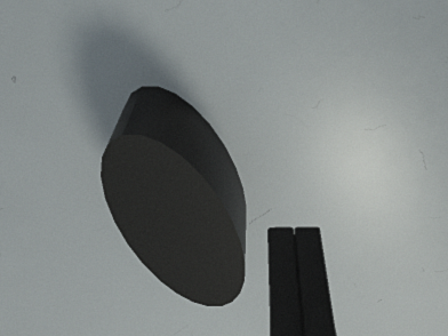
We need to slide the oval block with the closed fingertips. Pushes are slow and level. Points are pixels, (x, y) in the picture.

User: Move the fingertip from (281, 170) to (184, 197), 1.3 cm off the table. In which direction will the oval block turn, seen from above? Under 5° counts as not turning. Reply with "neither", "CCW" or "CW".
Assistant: neither
